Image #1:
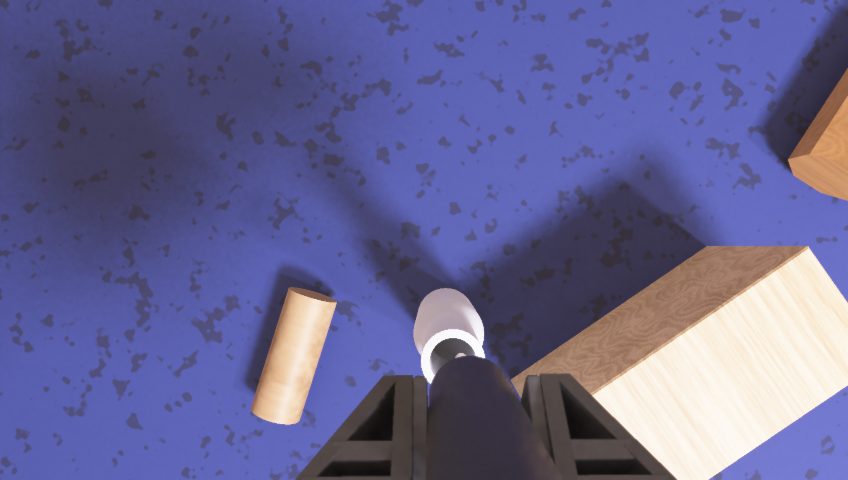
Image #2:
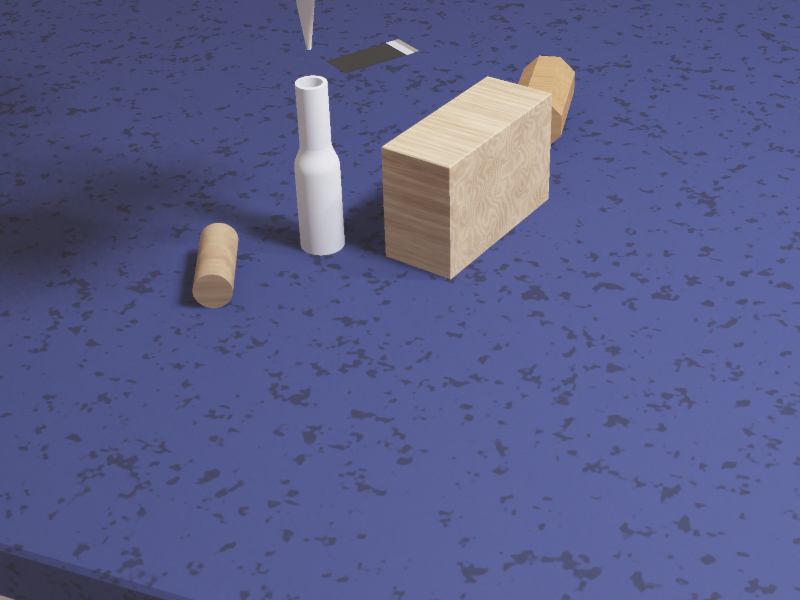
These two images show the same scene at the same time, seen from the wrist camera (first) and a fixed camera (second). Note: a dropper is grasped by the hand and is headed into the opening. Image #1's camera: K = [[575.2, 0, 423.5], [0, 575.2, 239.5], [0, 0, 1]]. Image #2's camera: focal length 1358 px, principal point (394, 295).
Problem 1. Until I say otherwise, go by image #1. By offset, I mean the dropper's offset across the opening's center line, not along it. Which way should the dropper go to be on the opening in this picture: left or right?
left
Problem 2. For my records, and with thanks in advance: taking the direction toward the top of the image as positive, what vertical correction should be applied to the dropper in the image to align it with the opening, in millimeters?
-3.8 mm
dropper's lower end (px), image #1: (460, 357)
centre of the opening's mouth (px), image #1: (453, 361)
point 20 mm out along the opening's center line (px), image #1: (456, 380)
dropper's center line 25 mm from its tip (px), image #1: (467, 386)
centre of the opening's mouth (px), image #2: (311, 82)
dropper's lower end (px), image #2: (308, 49)
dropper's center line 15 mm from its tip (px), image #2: (306, 18)
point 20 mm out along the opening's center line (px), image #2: (308, 42)
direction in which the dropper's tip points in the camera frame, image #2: [0.03, 0.83, 0.55]
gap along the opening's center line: 15.1 mm
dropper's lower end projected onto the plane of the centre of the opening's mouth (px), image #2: (311, 79)
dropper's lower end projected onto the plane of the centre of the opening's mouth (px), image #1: (458, 345)
